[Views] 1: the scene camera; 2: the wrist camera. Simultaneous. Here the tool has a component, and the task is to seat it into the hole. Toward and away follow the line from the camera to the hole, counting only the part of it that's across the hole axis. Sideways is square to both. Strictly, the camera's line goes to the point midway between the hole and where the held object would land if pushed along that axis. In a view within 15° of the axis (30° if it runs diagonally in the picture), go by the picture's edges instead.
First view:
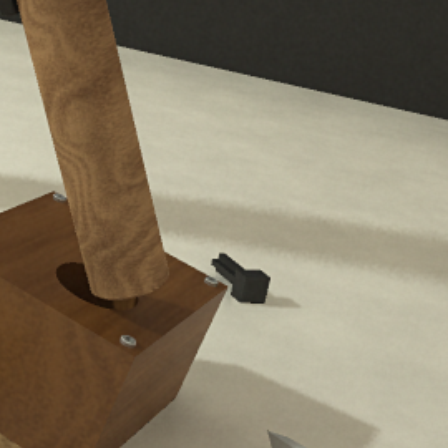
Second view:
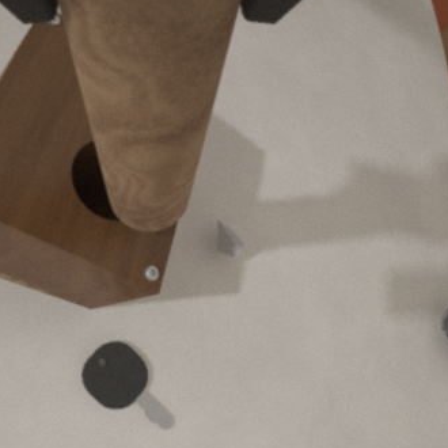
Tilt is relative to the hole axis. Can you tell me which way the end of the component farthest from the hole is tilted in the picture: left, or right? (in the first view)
Left

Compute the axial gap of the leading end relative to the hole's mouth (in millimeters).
8.1

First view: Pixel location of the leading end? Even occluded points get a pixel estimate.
(130, 284)

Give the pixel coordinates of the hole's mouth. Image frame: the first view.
(97, 285)

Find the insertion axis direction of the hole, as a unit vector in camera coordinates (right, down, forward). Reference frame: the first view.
[-0.30, 0.86, 0.42]

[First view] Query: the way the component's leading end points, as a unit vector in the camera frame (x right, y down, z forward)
[0.27, 0.91, 0.31]

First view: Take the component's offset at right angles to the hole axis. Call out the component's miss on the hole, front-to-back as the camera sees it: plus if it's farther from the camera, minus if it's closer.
-6.2 mm

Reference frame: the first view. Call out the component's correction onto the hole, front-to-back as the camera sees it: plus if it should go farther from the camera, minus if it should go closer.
+6.2 mm

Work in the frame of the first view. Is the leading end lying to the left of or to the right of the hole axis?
right

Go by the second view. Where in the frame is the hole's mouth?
(111, 179)

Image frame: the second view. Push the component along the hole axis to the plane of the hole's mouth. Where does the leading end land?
(136, 201)

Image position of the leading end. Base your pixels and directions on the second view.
(149, 194)

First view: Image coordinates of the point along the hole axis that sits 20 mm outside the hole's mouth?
(117, 236)

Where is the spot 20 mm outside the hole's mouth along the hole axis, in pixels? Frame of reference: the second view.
(143, 158)

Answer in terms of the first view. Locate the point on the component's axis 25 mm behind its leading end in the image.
(113, 216)

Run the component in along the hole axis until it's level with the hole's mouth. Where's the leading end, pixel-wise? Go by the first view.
(121, 304)

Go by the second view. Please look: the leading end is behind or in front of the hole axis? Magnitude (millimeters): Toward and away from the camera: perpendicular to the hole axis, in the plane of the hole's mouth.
4.3 mm behind

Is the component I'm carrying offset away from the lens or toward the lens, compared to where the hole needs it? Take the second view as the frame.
It's offset away from the lens.

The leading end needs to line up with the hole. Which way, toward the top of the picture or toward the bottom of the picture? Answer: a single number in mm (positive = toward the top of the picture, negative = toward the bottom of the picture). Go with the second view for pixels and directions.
11.2

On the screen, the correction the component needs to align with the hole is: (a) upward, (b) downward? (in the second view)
(a) upward
